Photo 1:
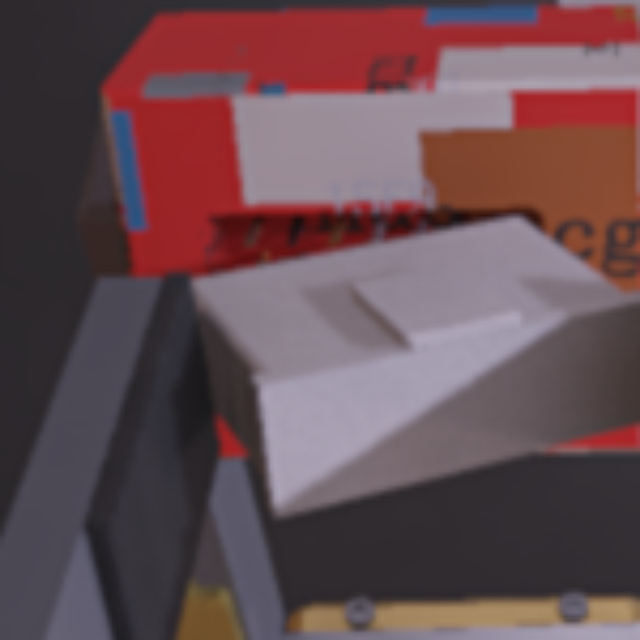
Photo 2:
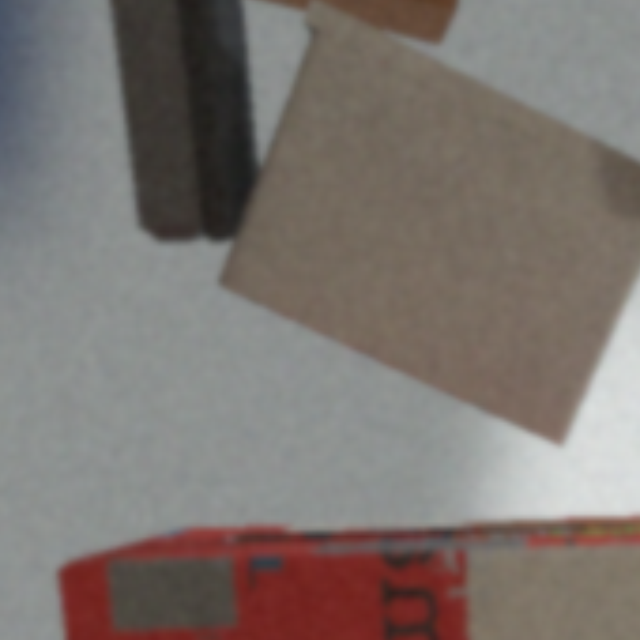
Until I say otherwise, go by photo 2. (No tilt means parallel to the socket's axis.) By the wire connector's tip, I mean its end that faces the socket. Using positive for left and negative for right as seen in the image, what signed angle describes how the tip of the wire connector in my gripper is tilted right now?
26°

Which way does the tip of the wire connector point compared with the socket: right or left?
Left

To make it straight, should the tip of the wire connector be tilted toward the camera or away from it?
The tip should be tilted 3° toward the camera.

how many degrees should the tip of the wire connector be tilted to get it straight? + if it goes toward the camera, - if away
+3°

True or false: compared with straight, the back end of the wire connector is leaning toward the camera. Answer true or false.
true

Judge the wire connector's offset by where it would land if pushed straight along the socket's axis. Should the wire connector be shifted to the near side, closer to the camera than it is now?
Yes

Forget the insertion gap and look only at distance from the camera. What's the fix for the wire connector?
Move it toward the camera.
